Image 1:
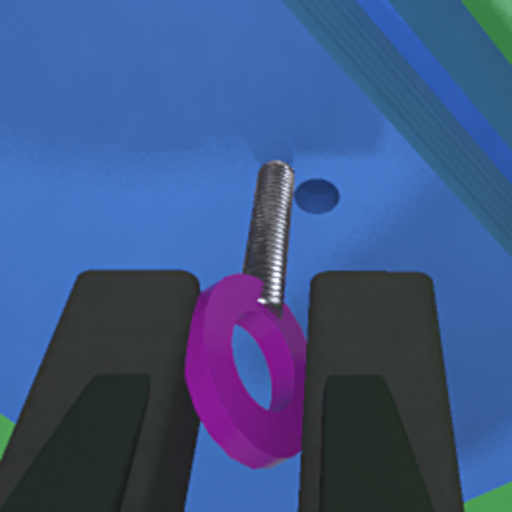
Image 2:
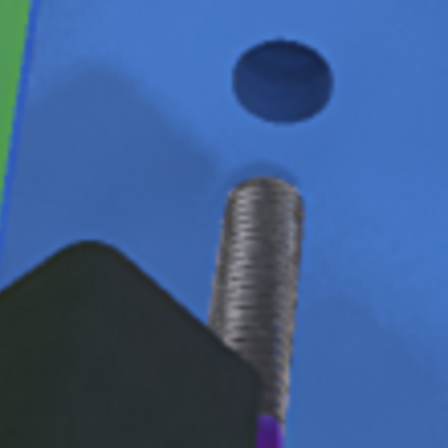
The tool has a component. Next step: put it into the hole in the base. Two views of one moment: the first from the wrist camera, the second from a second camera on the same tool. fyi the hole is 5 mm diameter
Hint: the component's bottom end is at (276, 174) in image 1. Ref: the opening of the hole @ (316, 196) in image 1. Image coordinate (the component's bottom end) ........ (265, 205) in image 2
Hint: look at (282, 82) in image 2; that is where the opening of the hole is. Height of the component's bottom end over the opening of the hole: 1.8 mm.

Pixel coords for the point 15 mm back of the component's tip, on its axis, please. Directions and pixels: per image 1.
(262, 290)

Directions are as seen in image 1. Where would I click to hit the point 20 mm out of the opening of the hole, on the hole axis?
(309, 359)

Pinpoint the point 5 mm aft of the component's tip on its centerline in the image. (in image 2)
(256, 276)

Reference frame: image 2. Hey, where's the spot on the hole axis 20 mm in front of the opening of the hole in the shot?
(242, 401)

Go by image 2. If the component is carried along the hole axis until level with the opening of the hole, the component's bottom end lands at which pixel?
(268, 181)

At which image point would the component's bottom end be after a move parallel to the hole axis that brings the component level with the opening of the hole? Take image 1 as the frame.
(277, 163)

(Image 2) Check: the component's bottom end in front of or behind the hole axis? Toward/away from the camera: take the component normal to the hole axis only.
Behind

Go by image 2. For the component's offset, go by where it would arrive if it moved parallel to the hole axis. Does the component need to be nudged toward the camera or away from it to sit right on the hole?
Toward it

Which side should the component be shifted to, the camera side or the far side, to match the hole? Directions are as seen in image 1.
The far side, 4 mm.

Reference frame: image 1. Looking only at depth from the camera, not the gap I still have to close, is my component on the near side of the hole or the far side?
It's on the near side.
